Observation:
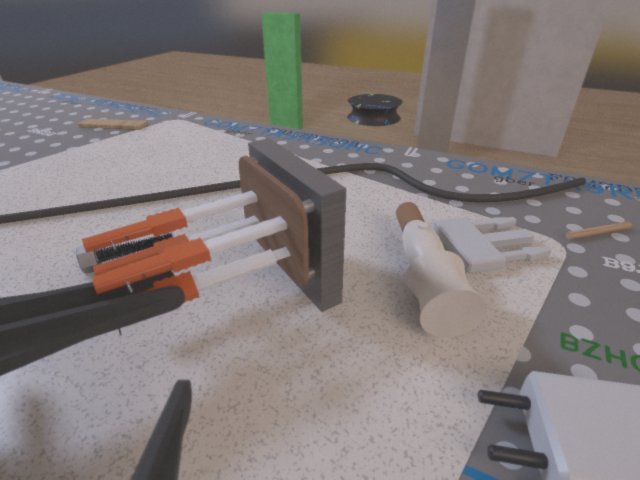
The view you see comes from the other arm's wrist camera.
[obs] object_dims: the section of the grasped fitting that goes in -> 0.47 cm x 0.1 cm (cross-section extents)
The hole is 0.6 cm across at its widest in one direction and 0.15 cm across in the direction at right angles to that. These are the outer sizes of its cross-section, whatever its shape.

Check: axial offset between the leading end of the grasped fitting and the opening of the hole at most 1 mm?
yes
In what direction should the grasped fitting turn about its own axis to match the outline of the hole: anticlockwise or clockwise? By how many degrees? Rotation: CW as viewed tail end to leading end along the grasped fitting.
Hard to tell from this view: somewhere between 9 degrees clockwise and 34 degrees anticlockwise. I'd look again from closer, or from another side.
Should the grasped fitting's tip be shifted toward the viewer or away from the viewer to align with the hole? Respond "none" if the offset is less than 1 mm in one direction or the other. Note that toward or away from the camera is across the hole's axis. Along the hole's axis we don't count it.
away
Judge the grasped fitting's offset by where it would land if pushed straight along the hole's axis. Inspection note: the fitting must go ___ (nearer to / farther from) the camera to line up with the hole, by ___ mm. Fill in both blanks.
Farther from, 3.4 mm
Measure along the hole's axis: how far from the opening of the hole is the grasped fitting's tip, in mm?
0.2 mm
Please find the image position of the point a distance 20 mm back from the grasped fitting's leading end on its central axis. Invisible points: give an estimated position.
(244, 266)
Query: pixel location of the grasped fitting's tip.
(288, 251)
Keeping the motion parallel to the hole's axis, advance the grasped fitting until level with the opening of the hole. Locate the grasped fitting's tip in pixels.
(288, 251)
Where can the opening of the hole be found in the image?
(284, 249)
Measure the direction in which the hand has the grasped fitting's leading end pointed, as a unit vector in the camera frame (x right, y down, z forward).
[0.87, -0.29, 0.41]
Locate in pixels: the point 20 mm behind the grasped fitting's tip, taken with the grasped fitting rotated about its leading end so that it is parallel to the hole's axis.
(245, 267)
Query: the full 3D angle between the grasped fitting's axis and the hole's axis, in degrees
2
